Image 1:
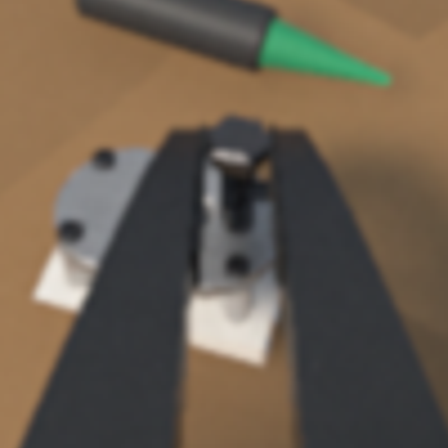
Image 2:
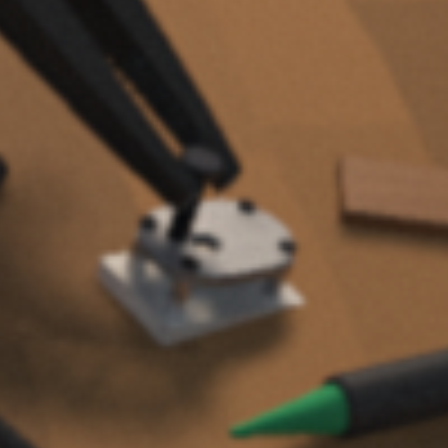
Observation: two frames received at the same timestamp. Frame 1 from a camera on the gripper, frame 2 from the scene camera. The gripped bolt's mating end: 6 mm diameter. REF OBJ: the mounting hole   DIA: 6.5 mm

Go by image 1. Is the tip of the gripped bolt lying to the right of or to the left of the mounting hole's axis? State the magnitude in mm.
7 mm right
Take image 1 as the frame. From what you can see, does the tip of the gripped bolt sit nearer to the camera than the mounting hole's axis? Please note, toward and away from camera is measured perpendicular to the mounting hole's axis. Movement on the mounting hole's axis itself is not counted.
Yes
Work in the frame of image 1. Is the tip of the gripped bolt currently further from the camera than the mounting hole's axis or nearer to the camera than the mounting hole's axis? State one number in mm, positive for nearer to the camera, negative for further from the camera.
4
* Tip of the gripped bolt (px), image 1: (238, 222)
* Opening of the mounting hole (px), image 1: (194, 212)
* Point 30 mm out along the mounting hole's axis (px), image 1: (189, 86)
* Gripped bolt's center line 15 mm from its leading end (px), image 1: (238, 163)
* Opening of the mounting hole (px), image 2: (206, 242)
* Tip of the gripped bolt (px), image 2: (176, 237)
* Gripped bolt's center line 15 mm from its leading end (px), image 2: (194, 182)
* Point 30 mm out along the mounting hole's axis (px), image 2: (243, 132)
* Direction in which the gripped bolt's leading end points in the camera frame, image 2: [-0.21, 0.73, 0.65]
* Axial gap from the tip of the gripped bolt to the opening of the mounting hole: 2 mm
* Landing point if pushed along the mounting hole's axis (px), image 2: (175, 243)
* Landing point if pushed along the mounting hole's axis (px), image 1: (238, 228)
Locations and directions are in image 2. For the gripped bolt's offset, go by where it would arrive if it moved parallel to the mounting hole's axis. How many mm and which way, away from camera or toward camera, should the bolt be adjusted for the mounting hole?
5 mm away from the camera.
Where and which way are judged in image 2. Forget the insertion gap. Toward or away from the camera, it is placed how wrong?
Too much toward the camera
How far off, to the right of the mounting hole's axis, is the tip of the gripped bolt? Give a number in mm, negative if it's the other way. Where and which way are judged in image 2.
-7
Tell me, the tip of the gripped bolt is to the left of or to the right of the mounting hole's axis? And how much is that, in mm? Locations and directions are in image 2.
7 mm left
